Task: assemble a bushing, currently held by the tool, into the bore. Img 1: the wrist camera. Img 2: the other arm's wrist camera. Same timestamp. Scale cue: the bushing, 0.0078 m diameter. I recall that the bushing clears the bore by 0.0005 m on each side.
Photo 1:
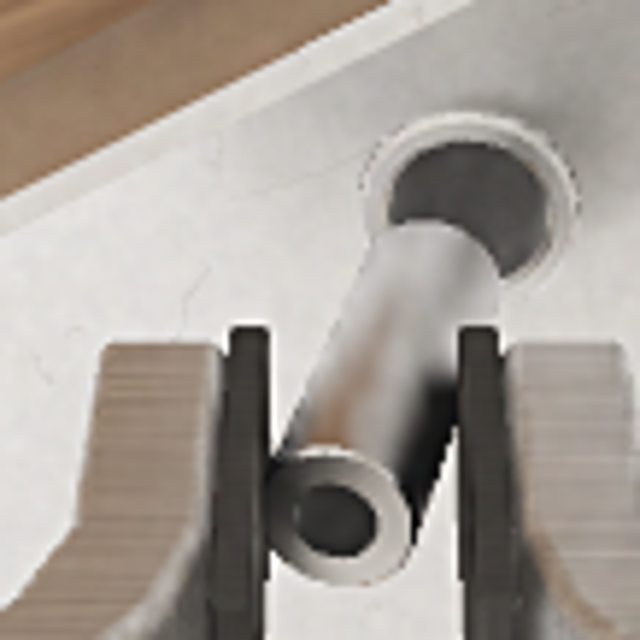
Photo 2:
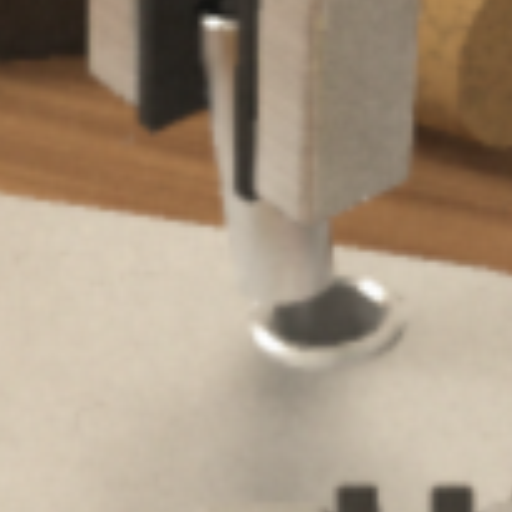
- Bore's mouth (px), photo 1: (467, 217)
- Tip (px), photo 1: (430, 285)
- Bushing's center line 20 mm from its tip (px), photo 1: (350, 485)
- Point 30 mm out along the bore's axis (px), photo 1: (425, 521)
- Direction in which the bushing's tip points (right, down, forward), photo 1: [0.21, -0.38, 0.90]
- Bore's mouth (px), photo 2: (326, 310)
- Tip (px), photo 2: (285, 278)
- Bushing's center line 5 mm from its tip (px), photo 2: (277, 220)
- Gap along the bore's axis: 3.3 mm
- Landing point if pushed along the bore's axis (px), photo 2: (287, 313)
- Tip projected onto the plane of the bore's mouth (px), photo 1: (435, 257)
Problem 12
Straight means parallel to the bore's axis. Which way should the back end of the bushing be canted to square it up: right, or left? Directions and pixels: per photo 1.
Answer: It should be canted right.
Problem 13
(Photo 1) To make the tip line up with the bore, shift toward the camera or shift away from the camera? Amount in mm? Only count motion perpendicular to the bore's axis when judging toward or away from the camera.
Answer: Toward, 2.7 mm
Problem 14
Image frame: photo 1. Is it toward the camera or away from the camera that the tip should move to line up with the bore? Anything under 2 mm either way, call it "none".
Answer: Toward
